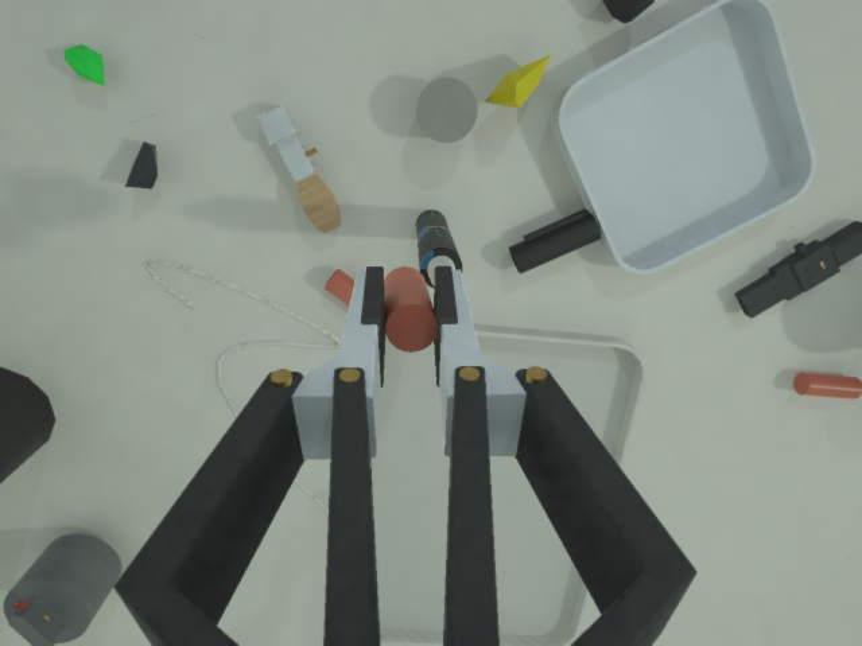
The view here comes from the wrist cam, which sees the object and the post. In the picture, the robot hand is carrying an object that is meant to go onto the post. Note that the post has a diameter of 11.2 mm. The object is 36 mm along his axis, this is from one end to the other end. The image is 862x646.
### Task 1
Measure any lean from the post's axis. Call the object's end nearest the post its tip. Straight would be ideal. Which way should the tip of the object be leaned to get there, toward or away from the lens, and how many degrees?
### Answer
Away from the lens, 3°

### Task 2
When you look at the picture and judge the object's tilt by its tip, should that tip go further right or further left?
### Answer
The tip should go further right.

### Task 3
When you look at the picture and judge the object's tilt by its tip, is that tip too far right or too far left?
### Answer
The tip is too far left.

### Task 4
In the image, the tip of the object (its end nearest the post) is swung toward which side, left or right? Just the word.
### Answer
left

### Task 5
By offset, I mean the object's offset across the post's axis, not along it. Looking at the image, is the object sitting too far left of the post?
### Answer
Yes

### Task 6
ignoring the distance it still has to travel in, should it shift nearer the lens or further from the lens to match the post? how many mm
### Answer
further from the lens, 5.0 mm

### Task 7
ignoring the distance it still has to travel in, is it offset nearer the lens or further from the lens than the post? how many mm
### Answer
nearer the lens, 5.0 mm
